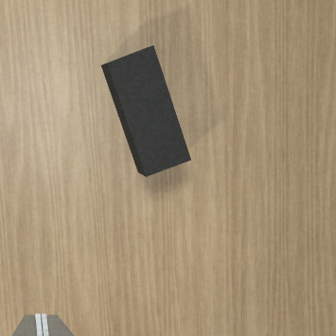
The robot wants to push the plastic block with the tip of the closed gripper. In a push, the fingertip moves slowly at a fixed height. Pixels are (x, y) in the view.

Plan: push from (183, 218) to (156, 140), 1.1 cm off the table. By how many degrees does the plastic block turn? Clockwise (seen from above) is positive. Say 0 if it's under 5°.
0
